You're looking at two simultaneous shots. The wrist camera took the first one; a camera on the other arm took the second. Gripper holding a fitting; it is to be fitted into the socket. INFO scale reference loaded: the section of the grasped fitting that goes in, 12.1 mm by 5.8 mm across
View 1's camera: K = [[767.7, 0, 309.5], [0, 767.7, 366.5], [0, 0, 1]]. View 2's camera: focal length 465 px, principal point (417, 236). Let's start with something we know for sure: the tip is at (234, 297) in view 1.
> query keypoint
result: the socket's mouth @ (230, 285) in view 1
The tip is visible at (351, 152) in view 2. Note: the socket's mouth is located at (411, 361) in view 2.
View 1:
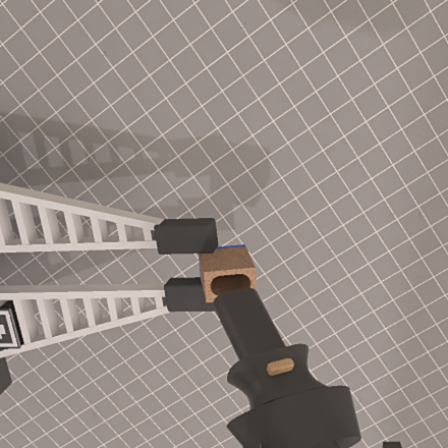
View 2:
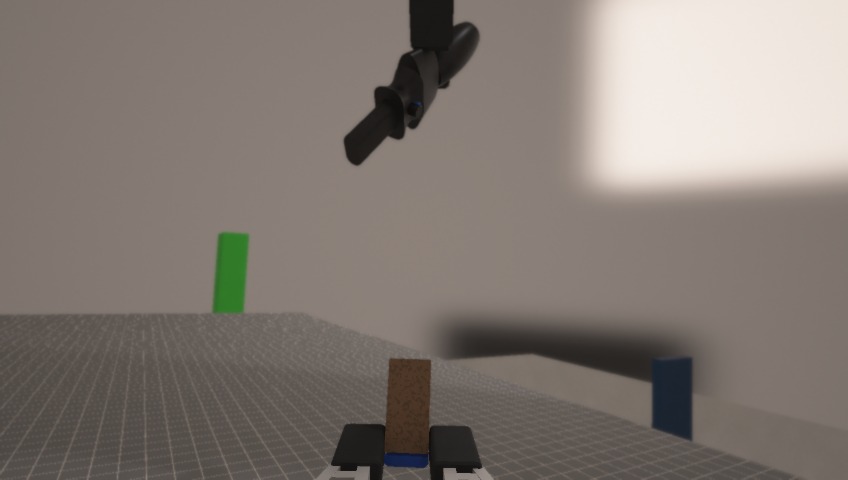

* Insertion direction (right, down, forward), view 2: [-0.04, 0.94, -0.34]
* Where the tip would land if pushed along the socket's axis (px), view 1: (210, 224)
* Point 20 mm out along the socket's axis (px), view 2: (414, 291)
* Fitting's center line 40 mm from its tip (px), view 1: (300, 428)
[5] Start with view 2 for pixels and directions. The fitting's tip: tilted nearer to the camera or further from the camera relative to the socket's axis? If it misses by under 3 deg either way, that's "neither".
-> Nearer
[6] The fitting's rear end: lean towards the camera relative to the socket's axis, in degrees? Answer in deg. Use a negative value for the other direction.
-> -12
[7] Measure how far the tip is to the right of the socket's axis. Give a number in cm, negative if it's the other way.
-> -2.19
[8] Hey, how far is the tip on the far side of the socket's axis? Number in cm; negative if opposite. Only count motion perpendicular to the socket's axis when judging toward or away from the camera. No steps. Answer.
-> -0.24
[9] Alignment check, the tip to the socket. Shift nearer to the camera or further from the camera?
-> Further
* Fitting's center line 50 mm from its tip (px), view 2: (432, 71)
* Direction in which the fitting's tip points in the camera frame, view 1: [-0.42, -0.78, 0.45]
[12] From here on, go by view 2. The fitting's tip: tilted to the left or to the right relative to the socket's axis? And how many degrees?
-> Left, 31 deg
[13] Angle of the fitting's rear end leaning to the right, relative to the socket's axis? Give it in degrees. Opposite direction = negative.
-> 31
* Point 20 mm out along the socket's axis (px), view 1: (238, 307)
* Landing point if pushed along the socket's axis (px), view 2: (331, 357)
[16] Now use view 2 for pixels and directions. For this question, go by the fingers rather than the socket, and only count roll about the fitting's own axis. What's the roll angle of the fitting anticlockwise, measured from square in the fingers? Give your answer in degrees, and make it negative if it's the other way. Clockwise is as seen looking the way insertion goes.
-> -15
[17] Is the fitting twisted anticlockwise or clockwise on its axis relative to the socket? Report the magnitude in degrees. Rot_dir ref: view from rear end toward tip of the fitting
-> Clockwise, 4 deg
